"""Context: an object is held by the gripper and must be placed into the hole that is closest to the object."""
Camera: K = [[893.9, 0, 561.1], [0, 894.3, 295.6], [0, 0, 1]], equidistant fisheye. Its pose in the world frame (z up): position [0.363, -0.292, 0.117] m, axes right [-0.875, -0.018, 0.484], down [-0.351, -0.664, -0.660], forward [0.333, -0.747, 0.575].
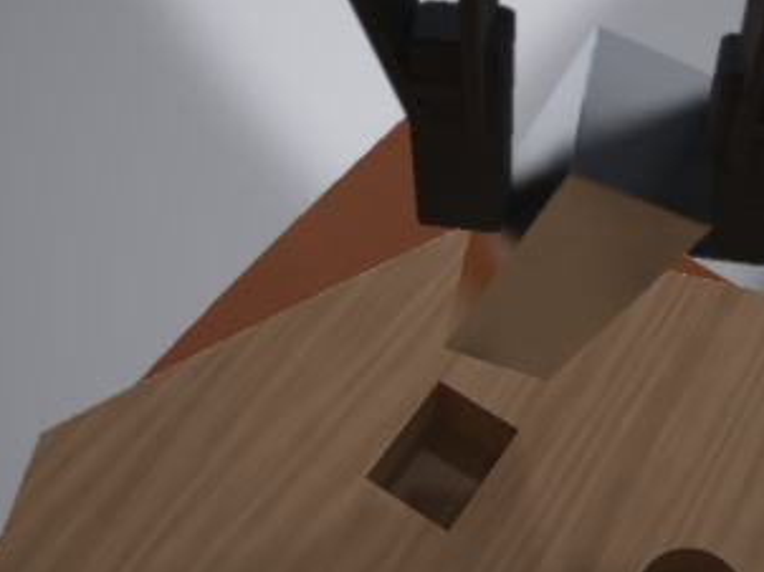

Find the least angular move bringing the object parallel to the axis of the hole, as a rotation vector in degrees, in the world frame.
[0, 0, -13]
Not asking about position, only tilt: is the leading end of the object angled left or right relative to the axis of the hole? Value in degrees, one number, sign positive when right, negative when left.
-12
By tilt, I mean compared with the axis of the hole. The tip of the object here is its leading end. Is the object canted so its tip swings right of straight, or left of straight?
Left
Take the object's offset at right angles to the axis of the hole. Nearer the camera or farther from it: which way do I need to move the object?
Nearer the camera.
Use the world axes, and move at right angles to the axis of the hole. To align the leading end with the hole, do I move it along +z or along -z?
-z
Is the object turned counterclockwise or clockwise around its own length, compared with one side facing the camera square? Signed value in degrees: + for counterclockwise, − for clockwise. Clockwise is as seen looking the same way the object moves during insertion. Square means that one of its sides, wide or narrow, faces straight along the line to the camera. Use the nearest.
23
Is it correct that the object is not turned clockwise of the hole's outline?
Yes
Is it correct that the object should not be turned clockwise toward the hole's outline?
No
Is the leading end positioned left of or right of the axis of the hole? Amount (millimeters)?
3 mm right
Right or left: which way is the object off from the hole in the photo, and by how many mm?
Right, 3 mm
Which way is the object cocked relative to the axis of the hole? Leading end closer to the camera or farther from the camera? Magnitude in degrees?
5° farther
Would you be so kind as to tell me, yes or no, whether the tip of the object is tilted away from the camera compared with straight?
Yes
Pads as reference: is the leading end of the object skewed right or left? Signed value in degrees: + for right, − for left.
-21
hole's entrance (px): (443, 453)
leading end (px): (509, 298)
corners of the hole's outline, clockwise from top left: (439, 380), (519, 430), (448, 532), (364, 477)
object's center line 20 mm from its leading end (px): (574, 216)
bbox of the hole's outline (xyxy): [364, 380, 519, 532]
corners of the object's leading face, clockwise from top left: (473, 219), (569, 254), (546, 382), (442, 348)
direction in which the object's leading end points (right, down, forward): [-0.38, 0.42, 0.82]
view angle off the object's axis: 32°
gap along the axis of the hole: 27 mm
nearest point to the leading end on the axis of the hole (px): (463, 360)
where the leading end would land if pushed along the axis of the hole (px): (481, 399)
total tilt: 13°
